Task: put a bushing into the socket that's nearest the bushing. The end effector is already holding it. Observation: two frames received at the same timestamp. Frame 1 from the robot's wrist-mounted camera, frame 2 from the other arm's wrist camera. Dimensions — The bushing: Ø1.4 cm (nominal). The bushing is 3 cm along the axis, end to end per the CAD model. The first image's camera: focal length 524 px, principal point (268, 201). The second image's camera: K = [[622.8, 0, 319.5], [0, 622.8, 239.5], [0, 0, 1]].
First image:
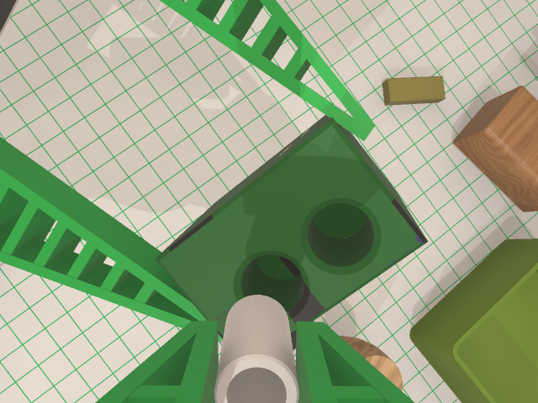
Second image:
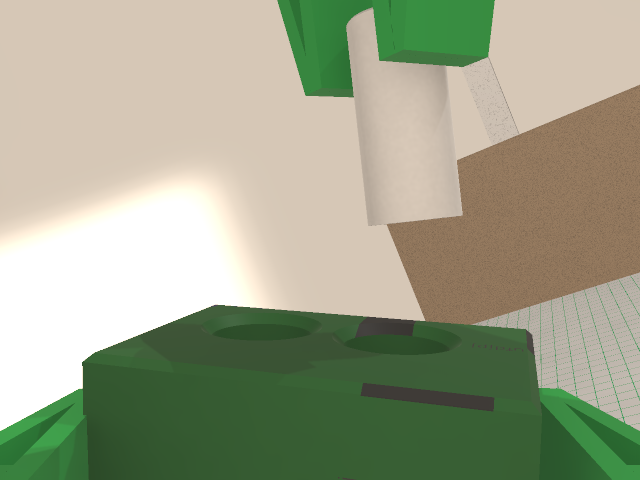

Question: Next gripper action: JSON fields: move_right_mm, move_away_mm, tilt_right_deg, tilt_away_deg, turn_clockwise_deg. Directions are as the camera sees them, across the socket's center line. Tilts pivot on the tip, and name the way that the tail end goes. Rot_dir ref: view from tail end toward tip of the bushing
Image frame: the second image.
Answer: {"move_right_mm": -2.3, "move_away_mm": -0.6, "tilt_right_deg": 8, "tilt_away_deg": -4, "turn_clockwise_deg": 0}
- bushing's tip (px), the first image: (257, 325)
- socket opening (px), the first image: (271, 287)
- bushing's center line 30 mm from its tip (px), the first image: (256, 394)
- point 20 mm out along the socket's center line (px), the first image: (260, 321)
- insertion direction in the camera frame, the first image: [0.12, -0.20, 0.97]
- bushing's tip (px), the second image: (414, 220)
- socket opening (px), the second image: (396, 337)
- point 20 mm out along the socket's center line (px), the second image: (399, 204)
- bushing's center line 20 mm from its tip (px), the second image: (400, 86)
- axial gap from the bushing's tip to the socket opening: 18 mm
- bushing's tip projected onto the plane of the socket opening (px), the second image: (411, 336)
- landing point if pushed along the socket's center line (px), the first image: (267, 295)
